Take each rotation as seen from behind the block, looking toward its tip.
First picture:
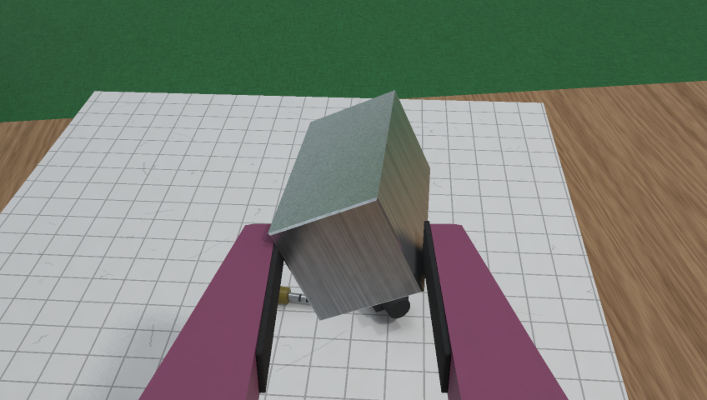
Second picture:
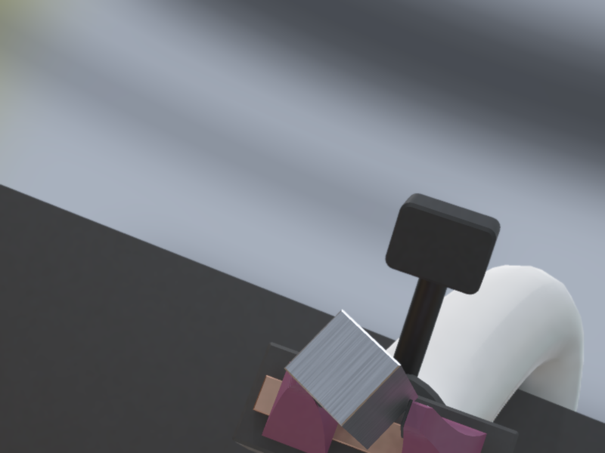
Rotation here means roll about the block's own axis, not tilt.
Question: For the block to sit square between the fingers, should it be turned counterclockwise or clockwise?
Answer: Clockwise
